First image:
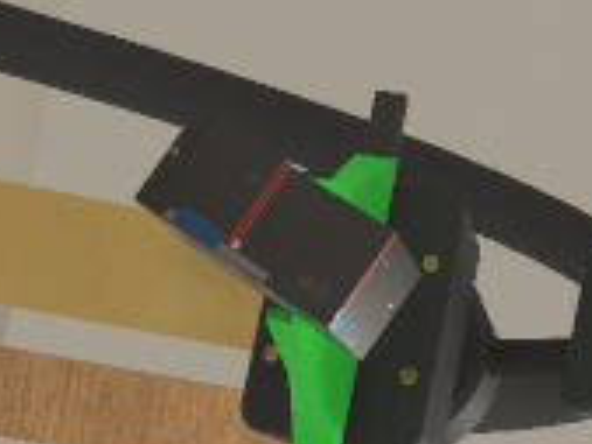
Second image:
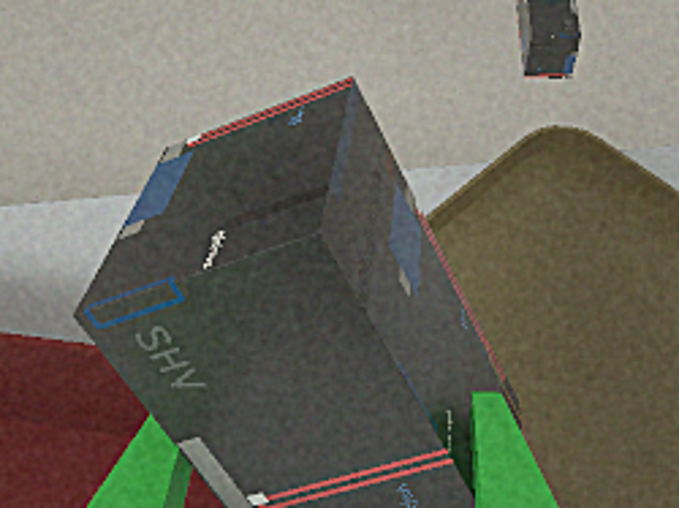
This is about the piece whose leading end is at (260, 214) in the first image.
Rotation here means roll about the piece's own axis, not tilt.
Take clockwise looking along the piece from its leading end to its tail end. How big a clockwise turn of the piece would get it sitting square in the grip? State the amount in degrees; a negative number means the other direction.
-23.6
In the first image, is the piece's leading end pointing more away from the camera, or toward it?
Toward
